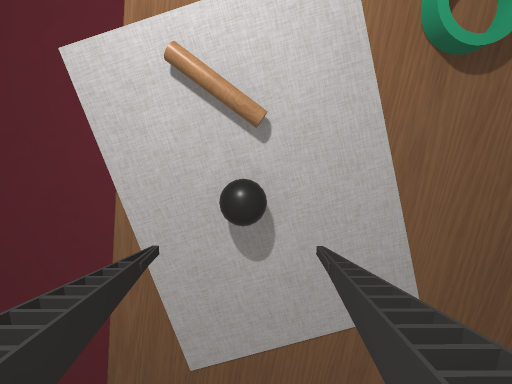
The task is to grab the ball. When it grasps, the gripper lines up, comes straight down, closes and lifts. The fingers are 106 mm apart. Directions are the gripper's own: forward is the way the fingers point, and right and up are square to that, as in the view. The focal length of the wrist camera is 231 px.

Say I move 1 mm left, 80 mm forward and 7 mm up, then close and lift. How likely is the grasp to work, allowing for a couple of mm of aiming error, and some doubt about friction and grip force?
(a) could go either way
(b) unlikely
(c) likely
b

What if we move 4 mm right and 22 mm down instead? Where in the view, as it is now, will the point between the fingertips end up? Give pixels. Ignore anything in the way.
(244, 279)

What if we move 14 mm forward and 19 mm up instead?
(239, 216)

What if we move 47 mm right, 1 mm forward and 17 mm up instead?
(307, 225)

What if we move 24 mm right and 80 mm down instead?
(271, 352)

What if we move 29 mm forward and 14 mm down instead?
(240, 250)

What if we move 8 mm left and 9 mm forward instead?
(228, 244)

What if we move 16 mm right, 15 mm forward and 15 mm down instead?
(260, 260)

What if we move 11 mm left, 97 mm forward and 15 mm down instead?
(233, 225)
